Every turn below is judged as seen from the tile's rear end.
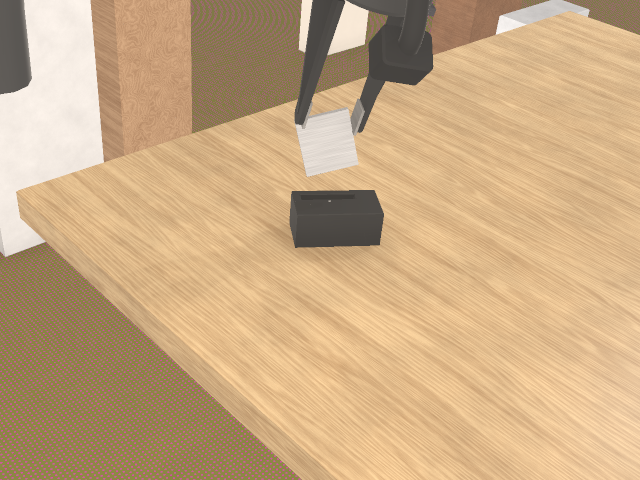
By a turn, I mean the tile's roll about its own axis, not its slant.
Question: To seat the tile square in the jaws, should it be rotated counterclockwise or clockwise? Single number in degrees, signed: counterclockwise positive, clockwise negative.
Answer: 7
